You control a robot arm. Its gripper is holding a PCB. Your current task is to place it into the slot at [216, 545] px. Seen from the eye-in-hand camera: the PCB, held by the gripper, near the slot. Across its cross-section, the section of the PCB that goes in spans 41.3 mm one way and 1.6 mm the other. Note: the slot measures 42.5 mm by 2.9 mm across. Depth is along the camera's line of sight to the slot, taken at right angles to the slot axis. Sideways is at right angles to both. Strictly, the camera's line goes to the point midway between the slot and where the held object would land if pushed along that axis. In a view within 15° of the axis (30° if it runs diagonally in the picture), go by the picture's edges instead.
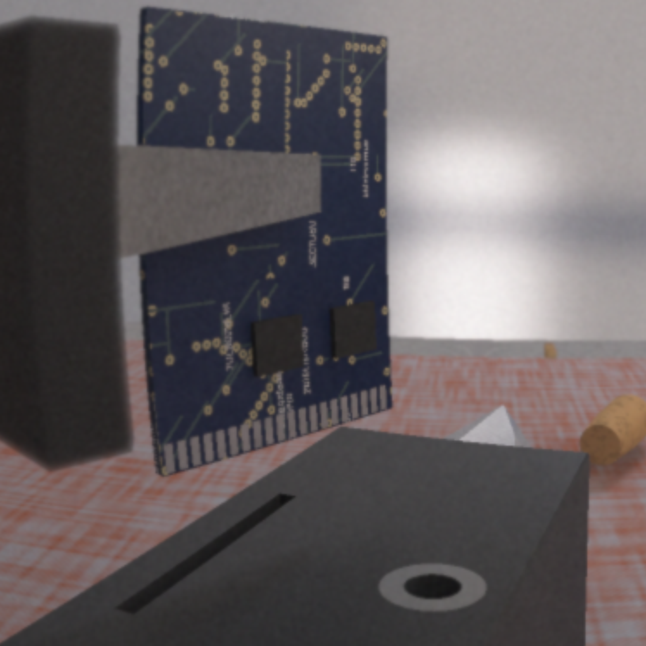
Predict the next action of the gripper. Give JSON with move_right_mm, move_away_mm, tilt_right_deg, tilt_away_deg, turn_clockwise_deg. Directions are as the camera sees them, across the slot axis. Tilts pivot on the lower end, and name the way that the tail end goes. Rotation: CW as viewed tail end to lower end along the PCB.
{"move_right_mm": -10.2, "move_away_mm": -5.7, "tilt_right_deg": 2, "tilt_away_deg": 0, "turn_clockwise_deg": -22}
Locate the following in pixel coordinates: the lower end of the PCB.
(285, 439)
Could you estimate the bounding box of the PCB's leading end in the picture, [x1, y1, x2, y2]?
[157, 407, 392, 477]
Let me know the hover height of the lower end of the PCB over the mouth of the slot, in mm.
13 mm
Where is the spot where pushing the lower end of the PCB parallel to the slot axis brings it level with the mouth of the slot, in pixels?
(290, 527)
